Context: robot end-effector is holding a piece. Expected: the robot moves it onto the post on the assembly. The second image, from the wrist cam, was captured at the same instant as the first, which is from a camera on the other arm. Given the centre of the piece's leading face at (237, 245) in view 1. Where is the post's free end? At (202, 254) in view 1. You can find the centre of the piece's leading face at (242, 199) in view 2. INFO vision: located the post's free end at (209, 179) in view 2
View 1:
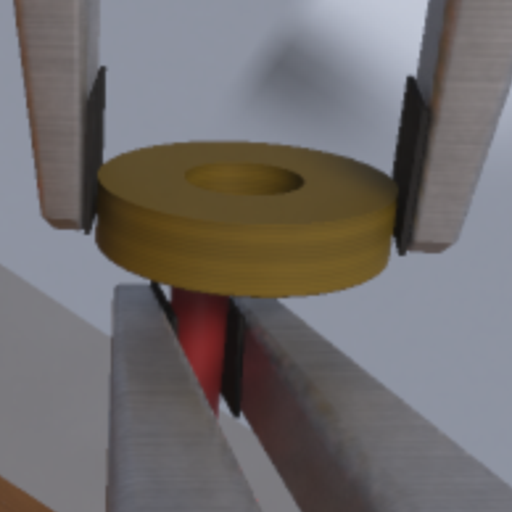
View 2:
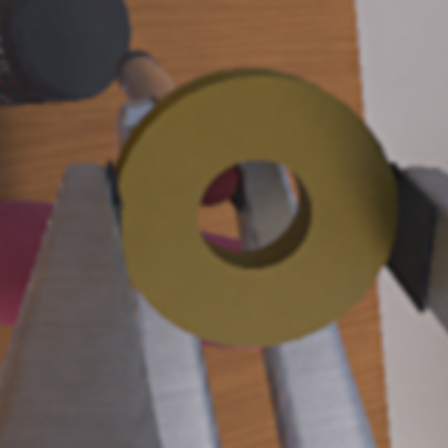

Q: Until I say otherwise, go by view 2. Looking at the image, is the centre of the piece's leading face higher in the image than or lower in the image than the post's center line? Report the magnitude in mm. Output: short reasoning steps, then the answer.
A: Leading end at (242, 199), post at (209, 179)
Gap along the axis ≈ 2.1 mm
Pushed straight on, it lands at (240, 195)
Its miss has a component of 14.8 px down in the image
Scale that way ≈ 7.88 px/mm
Offset = 14.8 / 7.88 = 1.9 mm
=> lower, 1.9 mm

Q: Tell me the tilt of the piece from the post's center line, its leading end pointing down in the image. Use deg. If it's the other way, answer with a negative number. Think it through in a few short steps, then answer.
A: Leading end at (242, 199)
10 mm back along its center line: (258, 219)
If it were straight, that would be at (258, 219)
The difference has a component of 0.0 px up in the image
At about 8.48 px/mm, that's 0.0 / 8.48 = 0.0 mm
Its rear end leans asin(0.0 / 10) = 0° that way
=> 0

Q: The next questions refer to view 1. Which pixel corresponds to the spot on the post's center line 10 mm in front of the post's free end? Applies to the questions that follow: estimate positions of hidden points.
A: (208, 172)

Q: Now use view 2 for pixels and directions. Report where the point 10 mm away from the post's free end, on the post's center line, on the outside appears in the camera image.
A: (222, 198)

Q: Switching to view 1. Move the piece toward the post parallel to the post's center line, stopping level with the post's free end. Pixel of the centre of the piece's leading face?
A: (236, 261)

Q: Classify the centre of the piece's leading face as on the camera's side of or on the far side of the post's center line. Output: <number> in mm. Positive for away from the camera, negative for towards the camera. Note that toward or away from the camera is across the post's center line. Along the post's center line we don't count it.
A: -1.8

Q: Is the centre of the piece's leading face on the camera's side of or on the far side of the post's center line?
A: camera's side

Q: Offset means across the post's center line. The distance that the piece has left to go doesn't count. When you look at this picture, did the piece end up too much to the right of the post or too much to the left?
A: right

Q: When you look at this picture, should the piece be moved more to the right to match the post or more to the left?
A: left
